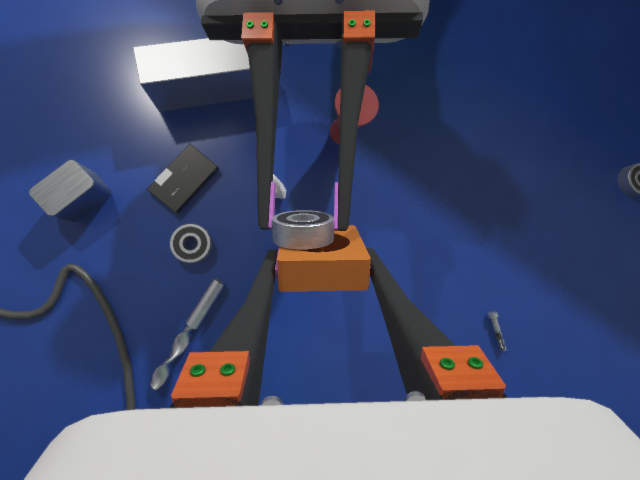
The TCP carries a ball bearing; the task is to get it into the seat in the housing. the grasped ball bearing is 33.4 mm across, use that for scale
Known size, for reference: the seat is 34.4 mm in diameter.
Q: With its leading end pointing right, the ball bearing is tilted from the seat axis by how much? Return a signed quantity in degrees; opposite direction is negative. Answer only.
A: 0

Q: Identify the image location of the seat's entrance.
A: [318, 241]

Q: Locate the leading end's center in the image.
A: [303, 239]

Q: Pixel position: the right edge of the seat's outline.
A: [349, 241]

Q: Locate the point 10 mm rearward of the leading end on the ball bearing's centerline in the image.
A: [303, 221]

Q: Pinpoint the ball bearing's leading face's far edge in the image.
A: [303, 230]

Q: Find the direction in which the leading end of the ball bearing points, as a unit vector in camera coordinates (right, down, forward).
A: [0.00, 0.95, 0.31]

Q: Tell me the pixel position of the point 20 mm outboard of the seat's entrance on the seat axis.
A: [318, 205]

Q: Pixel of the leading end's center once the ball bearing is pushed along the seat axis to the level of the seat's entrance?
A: [303, 240]

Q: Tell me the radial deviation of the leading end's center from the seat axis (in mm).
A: 8.4
